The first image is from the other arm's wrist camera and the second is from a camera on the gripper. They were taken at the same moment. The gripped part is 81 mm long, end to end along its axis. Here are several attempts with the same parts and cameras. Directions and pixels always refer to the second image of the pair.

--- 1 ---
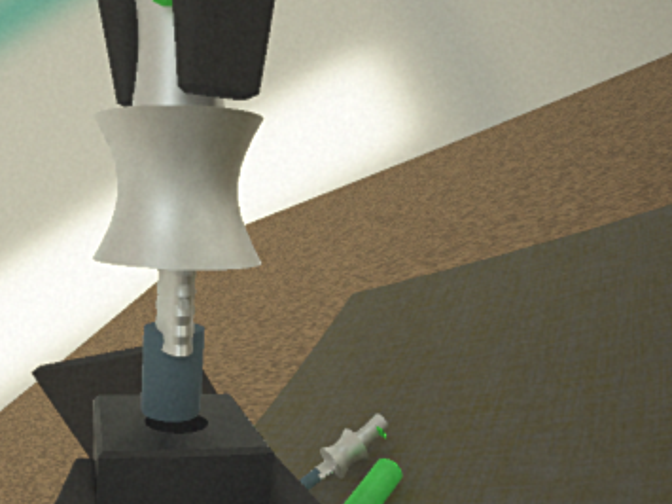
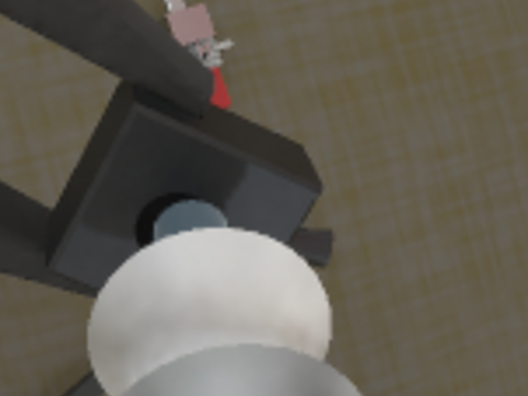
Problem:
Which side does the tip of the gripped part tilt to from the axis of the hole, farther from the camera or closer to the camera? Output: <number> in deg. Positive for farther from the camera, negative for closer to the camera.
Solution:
0
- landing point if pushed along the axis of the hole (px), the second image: (189, 229)
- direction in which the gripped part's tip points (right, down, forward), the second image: [0.01, -0.35, 0.94]
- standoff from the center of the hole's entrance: 1.4 mm

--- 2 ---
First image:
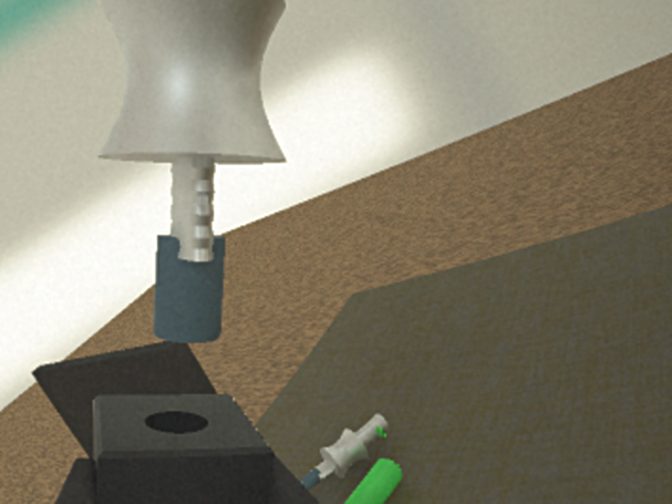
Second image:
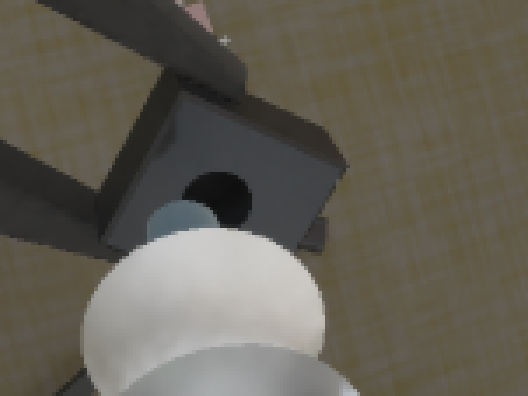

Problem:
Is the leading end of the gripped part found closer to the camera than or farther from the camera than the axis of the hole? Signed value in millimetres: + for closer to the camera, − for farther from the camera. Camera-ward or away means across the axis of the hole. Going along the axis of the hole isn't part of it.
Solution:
6.5
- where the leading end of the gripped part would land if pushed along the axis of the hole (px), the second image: (168, 181)
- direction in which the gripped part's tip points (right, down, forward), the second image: [-0.01, -0.35, 0.94]
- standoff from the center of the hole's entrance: 18.3 mm

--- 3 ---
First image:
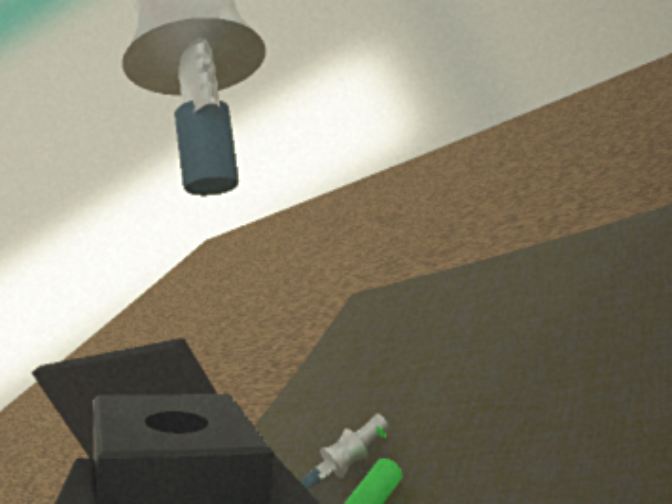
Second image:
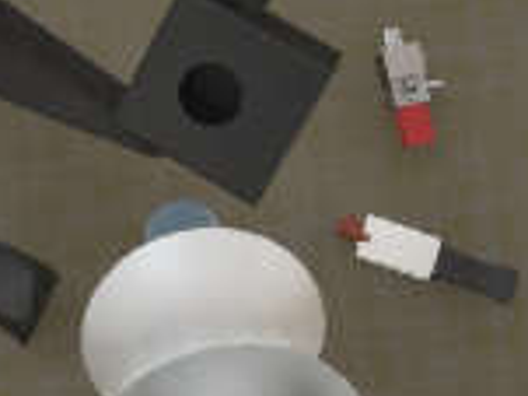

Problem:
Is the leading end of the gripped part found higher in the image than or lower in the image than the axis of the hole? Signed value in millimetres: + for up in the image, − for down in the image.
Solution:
-10.0

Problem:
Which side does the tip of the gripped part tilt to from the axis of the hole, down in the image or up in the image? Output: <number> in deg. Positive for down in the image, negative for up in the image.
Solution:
-6
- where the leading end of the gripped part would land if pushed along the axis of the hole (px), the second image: (234, 151)
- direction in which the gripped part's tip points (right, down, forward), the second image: [-0.01, -0.35, 0.94]
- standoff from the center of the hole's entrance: 42.7 mm
